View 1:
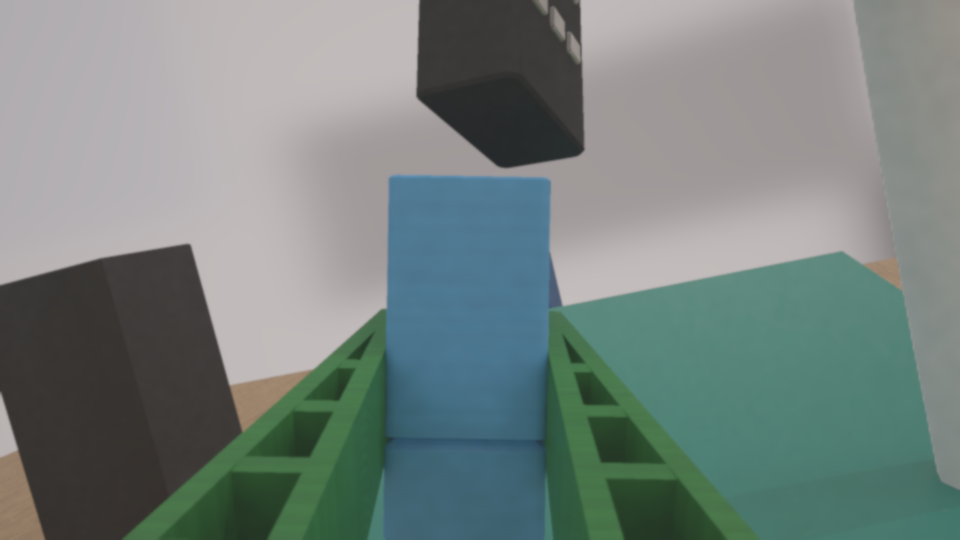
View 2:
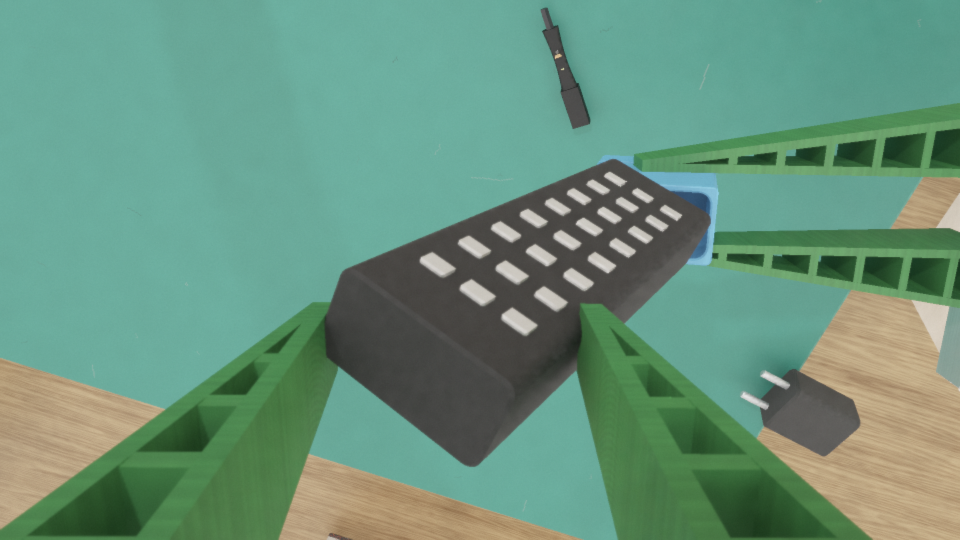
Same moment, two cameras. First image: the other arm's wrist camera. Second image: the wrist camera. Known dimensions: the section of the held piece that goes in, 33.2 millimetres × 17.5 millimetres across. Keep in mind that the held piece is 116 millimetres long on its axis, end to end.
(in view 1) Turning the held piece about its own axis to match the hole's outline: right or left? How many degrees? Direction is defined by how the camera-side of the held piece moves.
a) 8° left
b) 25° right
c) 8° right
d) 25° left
b
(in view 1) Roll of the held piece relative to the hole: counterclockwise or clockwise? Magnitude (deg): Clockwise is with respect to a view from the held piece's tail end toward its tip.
Clockwise, 25°
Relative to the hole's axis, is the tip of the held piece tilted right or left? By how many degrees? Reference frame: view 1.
Right, 1°
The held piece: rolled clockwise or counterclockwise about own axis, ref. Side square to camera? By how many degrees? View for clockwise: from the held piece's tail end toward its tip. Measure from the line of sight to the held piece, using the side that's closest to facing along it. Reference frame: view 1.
Clockwise, 23°
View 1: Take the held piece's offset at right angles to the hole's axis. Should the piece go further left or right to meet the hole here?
left
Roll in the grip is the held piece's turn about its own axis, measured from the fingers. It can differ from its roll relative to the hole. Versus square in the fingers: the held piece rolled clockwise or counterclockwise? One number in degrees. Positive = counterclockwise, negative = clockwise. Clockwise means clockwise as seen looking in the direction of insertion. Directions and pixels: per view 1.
-24
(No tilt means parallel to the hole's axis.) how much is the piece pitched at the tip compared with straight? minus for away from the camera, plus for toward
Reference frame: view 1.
+14°
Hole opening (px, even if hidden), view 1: (472, 189)
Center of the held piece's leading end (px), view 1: (506, 128)
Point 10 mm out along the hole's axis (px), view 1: (473, 129)
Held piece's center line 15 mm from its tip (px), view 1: (506, 47)
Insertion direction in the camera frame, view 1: [-0.02, 1.00, 0.01]
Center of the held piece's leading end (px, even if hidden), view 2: (646, 212)
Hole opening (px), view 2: (645, 223)
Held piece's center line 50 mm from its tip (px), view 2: (576, 257)
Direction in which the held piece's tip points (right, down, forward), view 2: [0.49, -0.27, 0.83]
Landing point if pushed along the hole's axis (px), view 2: (648, 204)
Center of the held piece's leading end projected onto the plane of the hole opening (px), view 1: (505, 190)
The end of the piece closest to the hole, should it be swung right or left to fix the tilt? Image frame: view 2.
It should be swung left.
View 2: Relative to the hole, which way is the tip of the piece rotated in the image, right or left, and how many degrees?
Right, 14 degrees
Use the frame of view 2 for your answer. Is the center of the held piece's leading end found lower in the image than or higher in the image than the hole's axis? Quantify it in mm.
Higher, 5.5 mm
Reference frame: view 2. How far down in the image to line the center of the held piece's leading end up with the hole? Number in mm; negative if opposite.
5.5
